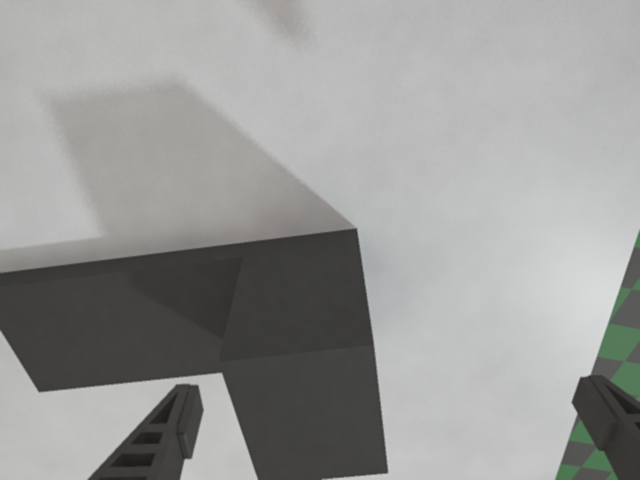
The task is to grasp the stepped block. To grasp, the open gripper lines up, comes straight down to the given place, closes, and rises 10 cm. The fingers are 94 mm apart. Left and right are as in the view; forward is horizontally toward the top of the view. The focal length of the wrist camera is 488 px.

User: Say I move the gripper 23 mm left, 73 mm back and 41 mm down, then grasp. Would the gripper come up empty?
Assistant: Yes.

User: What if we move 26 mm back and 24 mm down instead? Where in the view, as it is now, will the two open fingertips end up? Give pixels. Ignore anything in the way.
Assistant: (226, 392) and (518, 386)

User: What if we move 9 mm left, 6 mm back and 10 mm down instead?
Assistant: (179, 383) and (519, 376)

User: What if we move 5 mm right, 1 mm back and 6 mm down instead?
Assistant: (225, 382) and (582, 374)
